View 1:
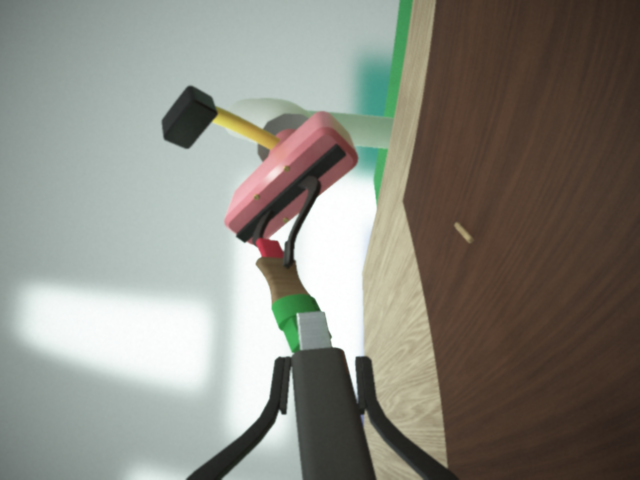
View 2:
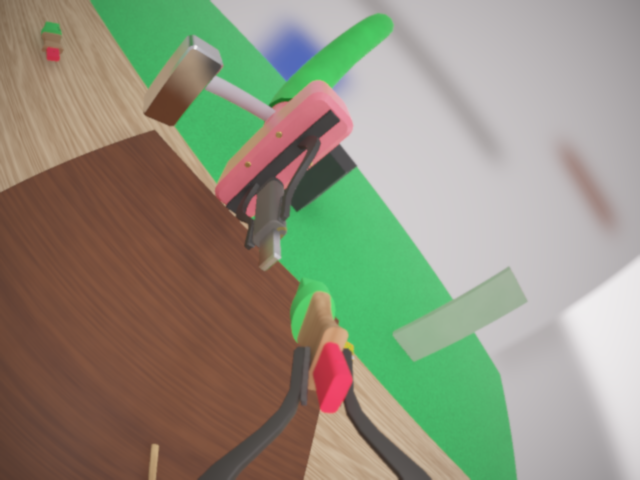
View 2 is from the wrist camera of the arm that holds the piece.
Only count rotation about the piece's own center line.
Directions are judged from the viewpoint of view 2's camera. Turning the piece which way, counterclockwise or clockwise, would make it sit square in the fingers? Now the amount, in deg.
18° counterclockwise

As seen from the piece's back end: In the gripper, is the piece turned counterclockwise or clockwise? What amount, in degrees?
18° clockwise
